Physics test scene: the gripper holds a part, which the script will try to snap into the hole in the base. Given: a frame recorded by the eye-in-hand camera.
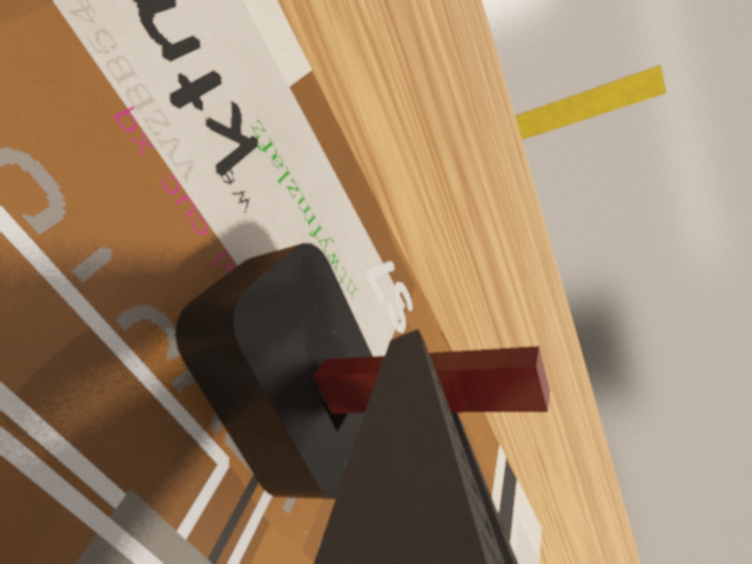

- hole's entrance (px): (333, 400)
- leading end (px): (328, 386)
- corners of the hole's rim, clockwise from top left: (329, 369), (350, 410), (337, 432), (314, 389)
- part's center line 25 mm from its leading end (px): (403, 383)
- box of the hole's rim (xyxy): [314, 369, 350, 432]
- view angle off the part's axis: 56°
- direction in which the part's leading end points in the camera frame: [-0.88, 0.12, 0.46]
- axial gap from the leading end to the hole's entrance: 0.7 mm
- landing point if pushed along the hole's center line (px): (326, 386)
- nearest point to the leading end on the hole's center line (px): (335, 400)
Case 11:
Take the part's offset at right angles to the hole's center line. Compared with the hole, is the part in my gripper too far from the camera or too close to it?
It's too close to the camera.
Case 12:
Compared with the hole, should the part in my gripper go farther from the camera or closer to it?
It should go farther from the camera.
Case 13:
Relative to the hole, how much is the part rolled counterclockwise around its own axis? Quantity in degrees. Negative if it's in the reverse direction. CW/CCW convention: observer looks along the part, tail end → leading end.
3
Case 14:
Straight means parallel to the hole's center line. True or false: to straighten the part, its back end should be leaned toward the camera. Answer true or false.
true
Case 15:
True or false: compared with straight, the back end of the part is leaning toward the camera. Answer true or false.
false
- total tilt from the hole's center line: 4°
